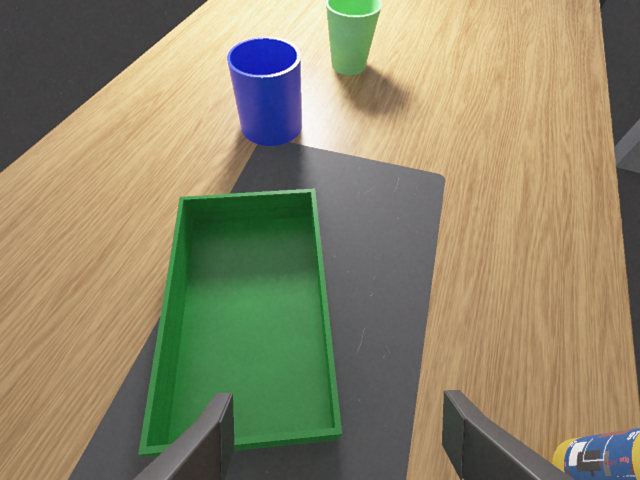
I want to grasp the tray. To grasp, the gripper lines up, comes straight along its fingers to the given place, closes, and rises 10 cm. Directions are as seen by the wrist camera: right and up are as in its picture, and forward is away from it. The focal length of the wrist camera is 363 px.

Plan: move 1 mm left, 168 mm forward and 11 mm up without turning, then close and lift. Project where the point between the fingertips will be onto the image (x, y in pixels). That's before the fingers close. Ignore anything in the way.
[326, 309]

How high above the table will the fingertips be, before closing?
13 mm

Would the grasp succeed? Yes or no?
Yes

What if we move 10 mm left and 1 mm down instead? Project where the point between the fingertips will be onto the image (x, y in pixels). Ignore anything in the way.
[313, 421]

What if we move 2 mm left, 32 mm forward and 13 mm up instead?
[331, 360]

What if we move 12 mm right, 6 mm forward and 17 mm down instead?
[366, 454]

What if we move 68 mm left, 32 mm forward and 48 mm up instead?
[196, 286]

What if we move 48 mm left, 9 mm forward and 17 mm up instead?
[224, 367]

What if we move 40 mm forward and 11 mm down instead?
[334, 401]

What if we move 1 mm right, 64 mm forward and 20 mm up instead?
[334, 328]

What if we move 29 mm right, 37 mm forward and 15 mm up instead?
[392, 351]
